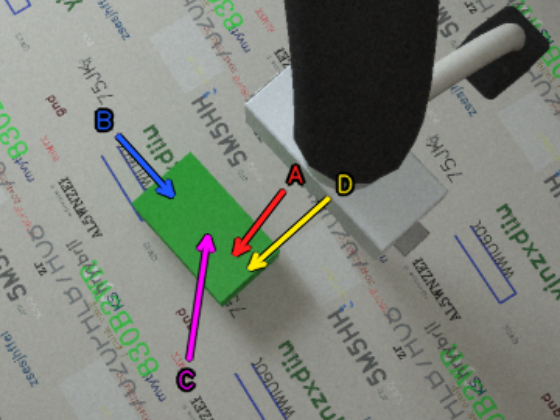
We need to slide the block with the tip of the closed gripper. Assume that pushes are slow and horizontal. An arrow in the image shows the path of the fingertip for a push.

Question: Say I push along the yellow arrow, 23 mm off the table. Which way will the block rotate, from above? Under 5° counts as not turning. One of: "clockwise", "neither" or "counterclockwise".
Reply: clockwise
